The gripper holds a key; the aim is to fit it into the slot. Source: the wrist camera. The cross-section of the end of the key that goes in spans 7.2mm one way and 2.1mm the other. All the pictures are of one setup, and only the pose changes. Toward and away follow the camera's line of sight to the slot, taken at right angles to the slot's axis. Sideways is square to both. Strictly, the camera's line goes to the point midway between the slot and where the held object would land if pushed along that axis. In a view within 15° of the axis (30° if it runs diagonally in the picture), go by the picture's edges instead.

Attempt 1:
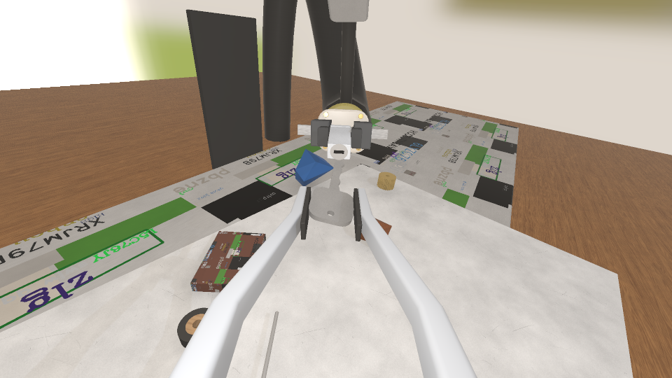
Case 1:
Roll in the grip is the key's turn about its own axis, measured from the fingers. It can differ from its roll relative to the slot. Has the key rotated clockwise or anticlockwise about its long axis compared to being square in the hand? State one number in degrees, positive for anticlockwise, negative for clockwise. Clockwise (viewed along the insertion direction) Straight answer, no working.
-11
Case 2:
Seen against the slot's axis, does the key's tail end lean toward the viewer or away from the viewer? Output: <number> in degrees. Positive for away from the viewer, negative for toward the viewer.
5
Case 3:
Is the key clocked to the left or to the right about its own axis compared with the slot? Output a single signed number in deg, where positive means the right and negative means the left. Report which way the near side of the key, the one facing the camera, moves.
12
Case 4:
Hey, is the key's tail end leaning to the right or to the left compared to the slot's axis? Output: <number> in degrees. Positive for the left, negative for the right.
4
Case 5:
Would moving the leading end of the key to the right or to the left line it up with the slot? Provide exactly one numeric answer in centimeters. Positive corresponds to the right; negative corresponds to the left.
-0.12
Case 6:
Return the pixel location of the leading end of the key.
[339, 161]
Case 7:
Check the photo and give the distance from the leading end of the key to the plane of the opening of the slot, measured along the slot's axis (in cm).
1.16 cm

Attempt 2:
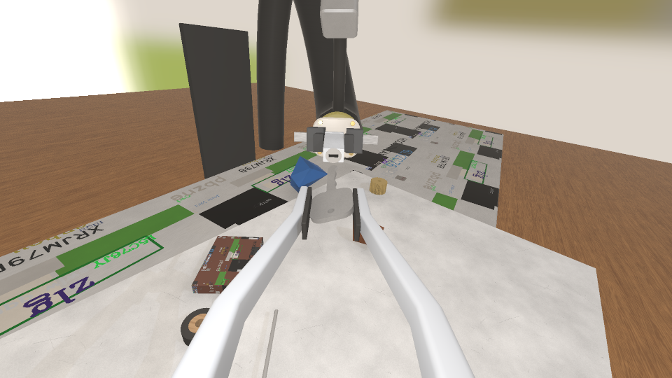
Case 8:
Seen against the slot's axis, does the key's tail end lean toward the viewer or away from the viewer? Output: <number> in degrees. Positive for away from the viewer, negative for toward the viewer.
0
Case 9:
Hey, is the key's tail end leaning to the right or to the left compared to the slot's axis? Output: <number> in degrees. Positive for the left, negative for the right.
0
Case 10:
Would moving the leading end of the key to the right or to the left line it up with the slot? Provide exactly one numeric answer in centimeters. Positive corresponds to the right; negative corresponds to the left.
0.00
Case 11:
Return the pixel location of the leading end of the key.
[333, 166]
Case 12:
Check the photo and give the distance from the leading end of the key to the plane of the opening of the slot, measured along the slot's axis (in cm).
2.57 cm

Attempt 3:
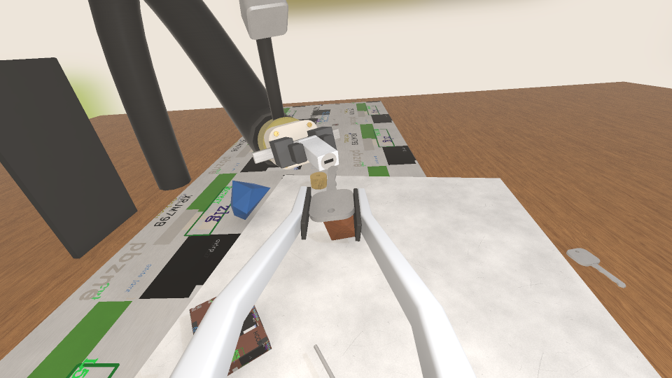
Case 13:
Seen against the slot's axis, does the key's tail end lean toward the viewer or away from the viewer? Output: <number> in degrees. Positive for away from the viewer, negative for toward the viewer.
-21
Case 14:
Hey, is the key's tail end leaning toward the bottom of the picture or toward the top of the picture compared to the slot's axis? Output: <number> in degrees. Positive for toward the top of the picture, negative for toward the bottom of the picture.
-22
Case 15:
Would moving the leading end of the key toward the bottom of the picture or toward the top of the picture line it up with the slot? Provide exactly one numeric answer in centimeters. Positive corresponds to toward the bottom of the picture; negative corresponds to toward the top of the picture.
-0.12
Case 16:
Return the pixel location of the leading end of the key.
[333, 166]
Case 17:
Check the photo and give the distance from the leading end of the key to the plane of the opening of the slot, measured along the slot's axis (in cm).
0.95 cm

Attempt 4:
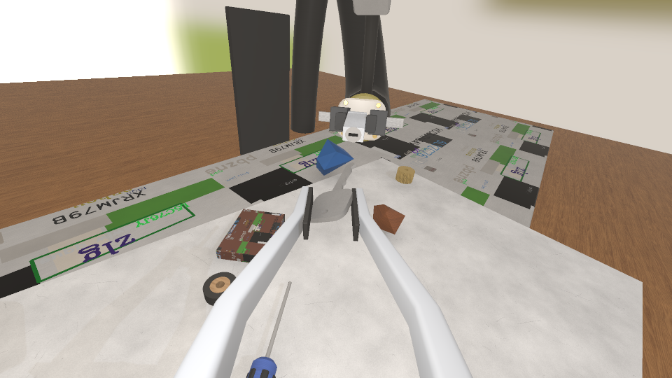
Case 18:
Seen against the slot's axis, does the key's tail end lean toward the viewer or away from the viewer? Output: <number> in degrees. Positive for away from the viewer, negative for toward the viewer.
5
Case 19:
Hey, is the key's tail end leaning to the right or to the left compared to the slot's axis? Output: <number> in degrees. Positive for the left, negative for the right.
10
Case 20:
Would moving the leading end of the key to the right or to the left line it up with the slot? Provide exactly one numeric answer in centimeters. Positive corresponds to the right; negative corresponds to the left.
-0.38
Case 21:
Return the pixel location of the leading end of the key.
[352, 163]
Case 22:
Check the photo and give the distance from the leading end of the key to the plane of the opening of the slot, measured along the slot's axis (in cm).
3.64 cm

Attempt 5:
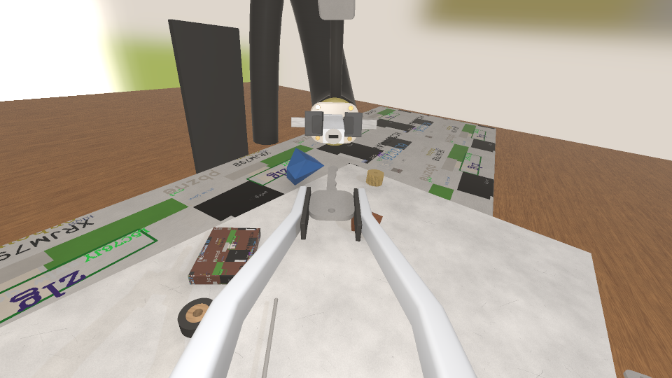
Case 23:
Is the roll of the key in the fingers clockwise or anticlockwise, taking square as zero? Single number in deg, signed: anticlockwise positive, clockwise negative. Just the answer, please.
0
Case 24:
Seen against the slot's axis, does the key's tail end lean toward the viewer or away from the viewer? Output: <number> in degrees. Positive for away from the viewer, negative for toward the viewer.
0
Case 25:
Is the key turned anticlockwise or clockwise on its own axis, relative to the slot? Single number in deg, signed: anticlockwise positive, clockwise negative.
0
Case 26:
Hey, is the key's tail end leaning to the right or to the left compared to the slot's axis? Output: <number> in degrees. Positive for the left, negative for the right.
2
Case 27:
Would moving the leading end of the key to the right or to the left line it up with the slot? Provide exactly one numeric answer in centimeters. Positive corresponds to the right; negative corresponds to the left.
0.10
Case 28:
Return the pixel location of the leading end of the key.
[333, 166]
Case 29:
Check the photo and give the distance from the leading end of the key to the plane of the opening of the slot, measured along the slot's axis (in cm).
3.00 cm
